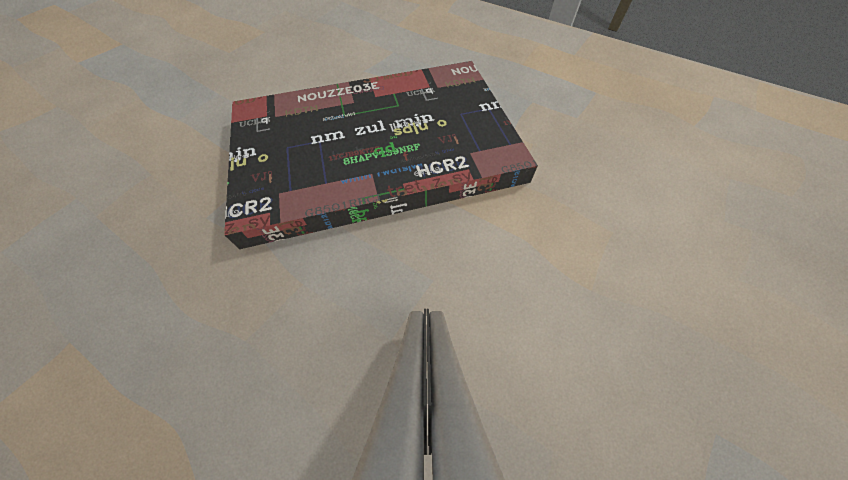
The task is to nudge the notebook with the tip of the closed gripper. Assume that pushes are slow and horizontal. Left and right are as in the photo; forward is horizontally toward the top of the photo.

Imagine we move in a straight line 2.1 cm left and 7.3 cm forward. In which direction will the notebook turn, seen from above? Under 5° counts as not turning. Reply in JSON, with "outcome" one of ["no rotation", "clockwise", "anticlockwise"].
{"outcome": "no rotation"}

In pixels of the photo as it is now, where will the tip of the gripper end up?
(381, 168)

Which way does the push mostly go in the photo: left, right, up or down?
up

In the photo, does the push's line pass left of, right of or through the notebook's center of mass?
Through it

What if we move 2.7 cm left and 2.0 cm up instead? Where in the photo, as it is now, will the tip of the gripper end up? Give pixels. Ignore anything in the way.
(332, 307)

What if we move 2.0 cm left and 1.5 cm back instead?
(363, 374)
